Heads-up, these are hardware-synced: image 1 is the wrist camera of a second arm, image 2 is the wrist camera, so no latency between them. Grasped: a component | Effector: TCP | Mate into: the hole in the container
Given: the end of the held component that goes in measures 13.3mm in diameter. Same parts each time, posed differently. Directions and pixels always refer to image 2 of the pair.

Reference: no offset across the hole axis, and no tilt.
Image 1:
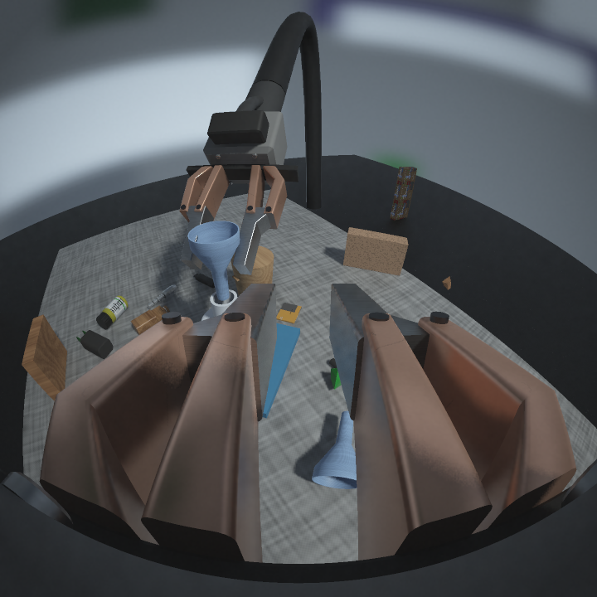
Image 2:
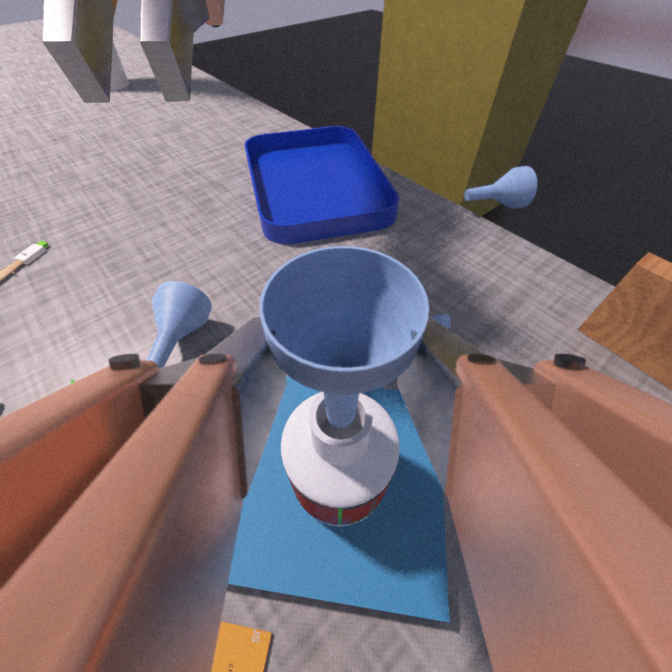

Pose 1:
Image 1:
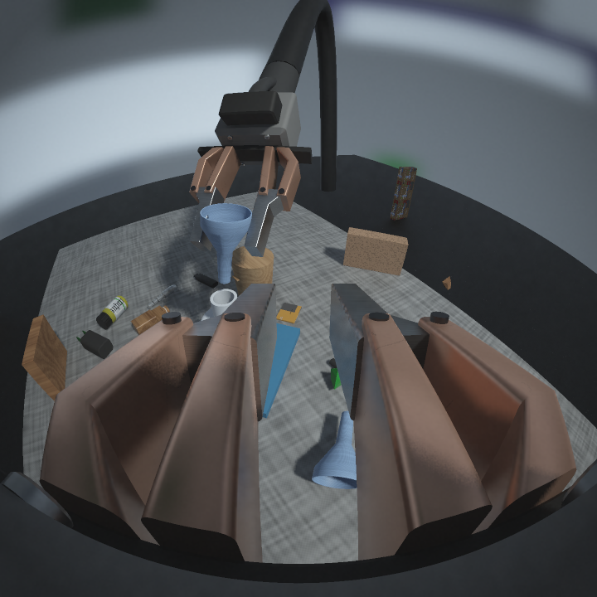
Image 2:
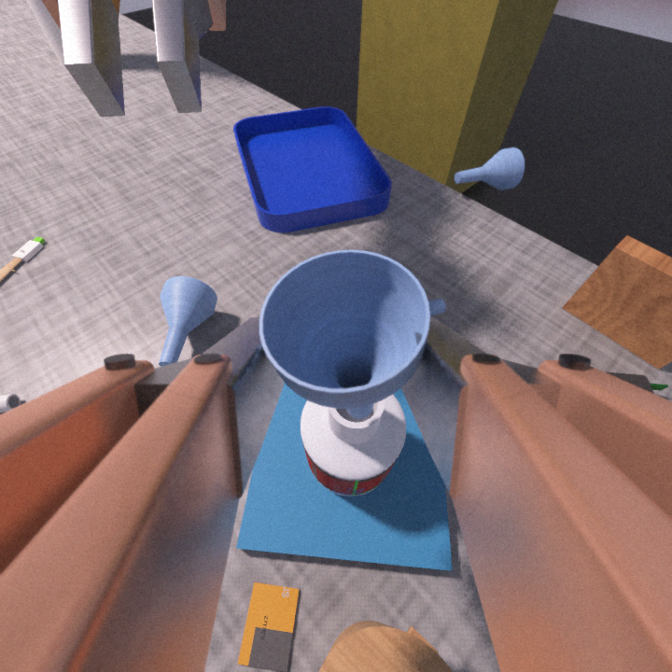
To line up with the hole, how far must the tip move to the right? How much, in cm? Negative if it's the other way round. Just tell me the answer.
-0.16
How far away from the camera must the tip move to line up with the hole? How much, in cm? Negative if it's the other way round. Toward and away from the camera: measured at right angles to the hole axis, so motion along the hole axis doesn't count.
0.73
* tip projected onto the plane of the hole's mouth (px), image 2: (357, 417)
